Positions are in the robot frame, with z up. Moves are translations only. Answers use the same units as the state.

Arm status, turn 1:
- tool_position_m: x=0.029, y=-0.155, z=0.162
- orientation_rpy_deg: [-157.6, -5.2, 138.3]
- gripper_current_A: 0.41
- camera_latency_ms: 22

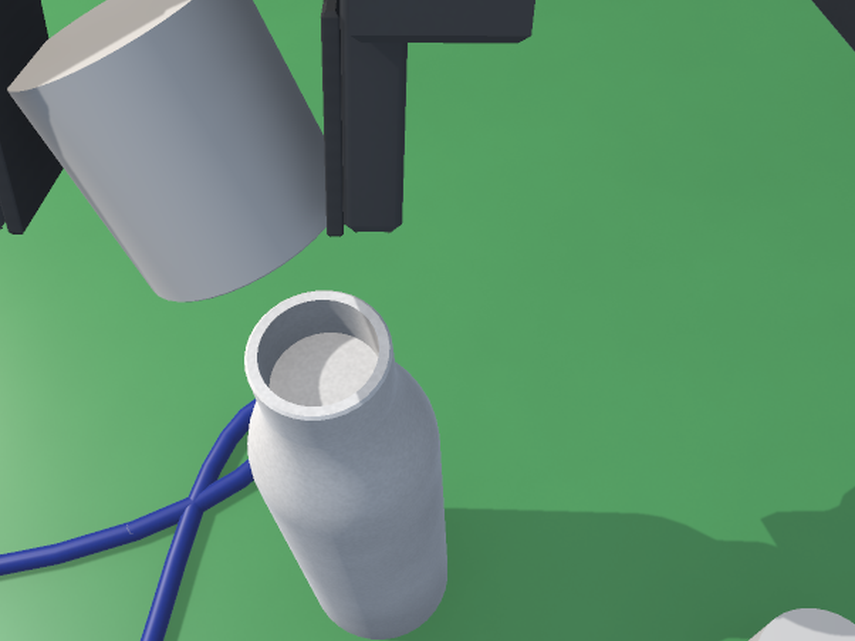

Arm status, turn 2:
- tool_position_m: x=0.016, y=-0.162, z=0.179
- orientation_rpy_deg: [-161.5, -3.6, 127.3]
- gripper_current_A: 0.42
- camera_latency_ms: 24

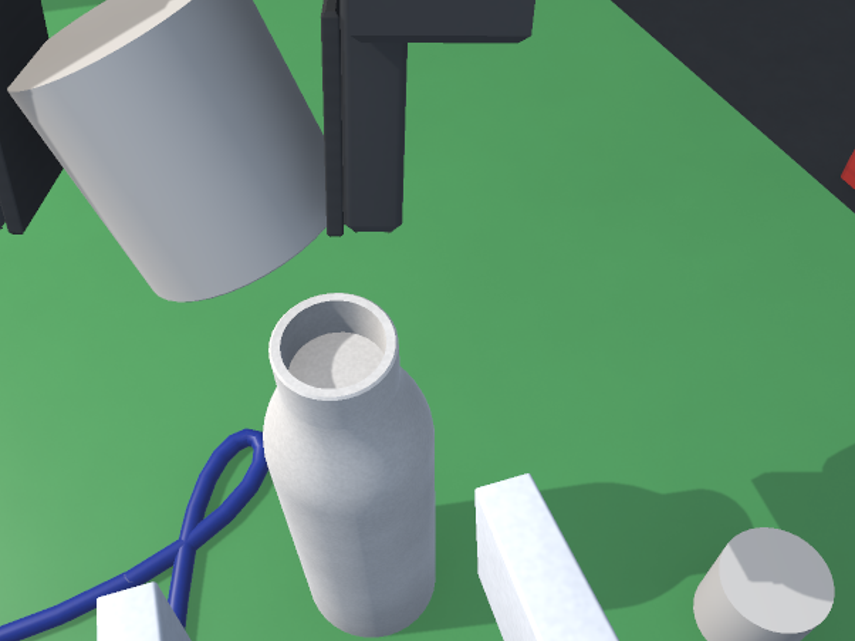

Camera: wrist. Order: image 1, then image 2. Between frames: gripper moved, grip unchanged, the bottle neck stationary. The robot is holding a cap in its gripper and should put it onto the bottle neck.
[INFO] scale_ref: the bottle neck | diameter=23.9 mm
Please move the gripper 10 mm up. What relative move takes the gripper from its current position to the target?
x=0.000, y=0.000, z=0.010
